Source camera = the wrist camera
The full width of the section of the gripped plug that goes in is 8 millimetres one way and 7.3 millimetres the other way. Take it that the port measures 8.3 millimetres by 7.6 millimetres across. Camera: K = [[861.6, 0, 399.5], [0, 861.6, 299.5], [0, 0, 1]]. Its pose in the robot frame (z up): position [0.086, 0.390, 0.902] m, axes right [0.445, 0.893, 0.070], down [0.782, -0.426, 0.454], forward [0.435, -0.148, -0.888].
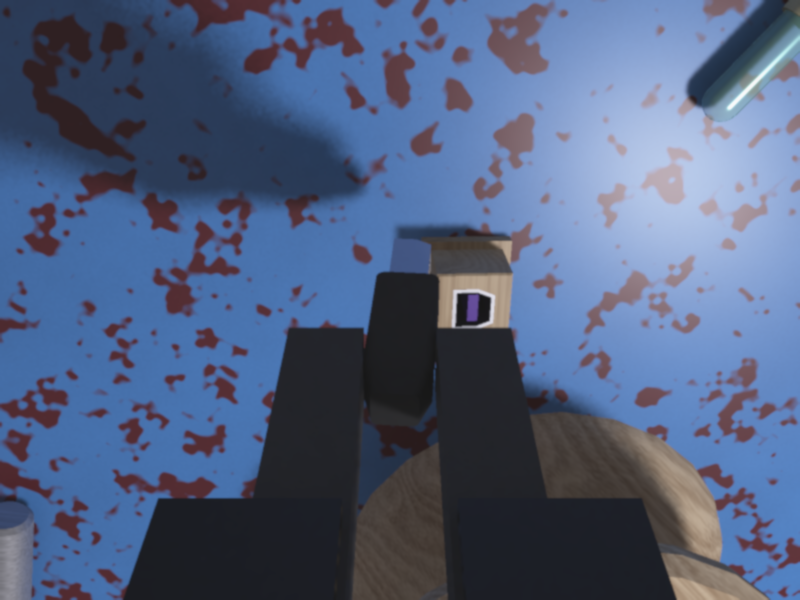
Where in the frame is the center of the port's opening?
[473, 309]
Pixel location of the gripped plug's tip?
[412, 254]
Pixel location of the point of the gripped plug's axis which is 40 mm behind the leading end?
[395, 406]
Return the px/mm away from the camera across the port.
4.0
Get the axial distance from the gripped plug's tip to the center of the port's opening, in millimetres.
7.4 mm
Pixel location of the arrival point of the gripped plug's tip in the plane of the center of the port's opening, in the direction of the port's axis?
[409, 239]
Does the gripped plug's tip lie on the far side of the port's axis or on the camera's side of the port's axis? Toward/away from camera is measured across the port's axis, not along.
camera's side
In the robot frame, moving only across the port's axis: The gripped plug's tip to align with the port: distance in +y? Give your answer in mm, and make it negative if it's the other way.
5.0
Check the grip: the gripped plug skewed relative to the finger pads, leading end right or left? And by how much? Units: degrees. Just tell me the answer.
right, 5°
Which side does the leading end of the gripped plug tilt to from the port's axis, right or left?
right
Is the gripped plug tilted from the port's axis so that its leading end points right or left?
right
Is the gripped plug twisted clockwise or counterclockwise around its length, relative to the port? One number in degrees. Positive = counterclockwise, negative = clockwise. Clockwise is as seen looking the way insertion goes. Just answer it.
1
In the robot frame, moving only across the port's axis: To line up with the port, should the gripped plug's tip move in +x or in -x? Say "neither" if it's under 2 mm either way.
+x
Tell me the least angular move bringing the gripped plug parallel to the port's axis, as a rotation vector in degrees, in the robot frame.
[-15, -10, 0]
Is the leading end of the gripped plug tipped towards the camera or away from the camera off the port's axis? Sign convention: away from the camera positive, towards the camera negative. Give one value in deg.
-13
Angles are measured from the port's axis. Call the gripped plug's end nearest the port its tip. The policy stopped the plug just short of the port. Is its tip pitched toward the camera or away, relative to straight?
Its tip is pitched toward the camera.
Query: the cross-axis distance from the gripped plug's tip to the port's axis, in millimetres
21.9 mm
